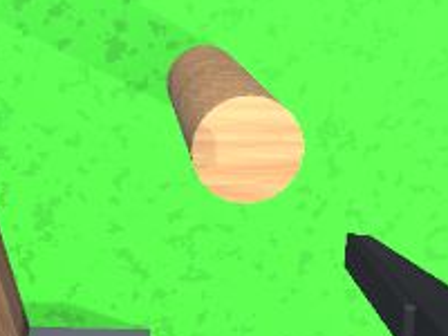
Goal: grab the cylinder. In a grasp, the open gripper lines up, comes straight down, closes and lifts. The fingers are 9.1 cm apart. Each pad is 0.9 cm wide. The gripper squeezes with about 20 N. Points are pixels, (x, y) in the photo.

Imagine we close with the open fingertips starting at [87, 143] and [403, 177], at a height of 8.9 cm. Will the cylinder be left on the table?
No.
